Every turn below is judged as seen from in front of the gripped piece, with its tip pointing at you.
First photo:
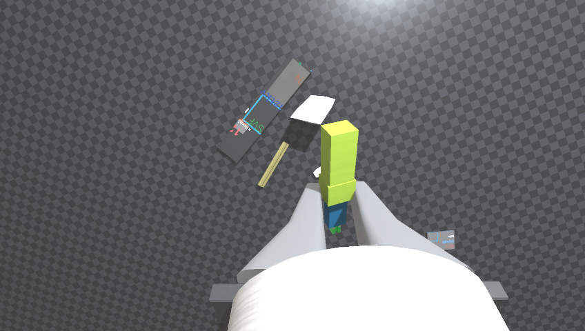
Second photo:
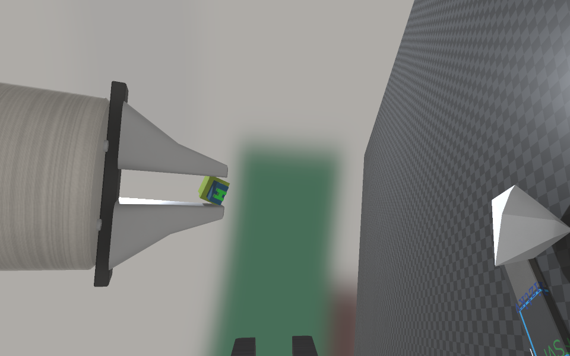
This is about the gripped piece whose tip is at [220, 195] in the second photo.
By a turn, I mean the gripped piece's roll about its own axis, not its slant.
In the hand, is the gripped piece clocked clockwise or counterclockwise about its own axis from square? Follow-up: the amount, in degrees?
20° clockwise
